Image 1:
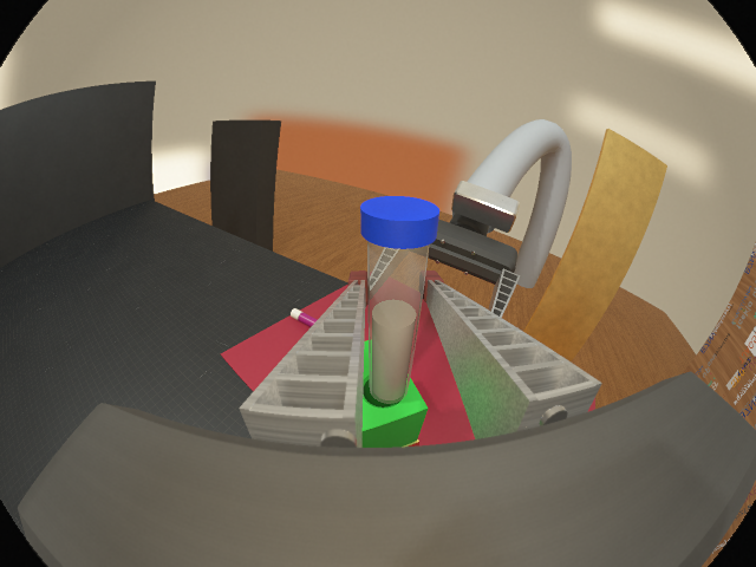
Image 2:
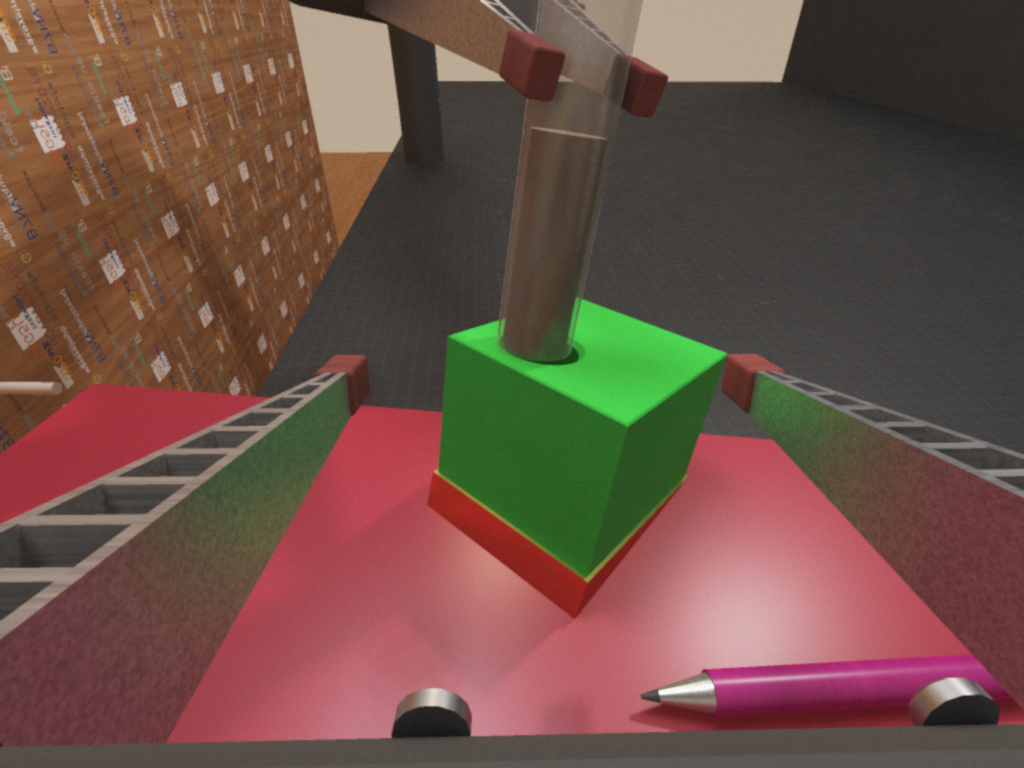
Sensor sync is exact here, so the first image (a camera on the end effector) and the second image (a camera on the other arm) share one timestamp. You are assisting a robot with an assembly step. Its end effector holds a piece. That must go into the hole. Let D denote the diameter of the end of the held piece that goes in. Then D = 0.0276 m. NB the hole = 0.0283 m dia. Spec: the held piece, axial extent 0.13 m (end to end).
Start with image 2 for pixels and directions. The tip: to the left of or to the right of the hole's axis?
Left

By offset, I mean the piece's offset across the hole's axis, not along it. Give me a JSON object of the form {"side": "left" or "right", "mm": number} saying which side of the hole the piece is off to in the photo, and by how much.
{"side": "left", "mm": 3.3}

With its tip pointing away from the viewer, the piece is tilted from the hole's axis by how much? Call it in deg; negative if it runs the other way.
+1

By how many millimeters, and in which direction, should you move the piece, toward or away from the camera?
2.9 mm away from the camera
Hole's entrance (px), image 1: x=382, y=389
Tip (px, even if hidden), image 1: x=388, y=388
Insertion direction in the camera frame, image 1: [-0.01, 0.82, 0.58]
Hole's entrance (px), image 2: x=542, y=345
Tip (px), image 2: x=533, y=346
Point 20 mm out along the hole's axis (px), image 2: x=551, y=294
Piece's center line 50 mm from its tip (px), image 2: x=556, y=206
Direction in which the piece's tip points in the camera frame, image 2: [-0.13, 0.87, 0.47]
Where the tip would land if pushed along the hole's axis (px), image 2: x=533, y=347
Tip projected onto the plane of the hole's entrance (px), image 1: x=388, y=388

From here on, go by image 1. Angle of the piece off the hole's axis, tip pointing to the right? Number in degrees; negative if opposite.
0

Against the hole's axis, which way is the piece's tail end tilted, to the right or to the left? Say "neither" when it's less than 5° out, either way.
neither
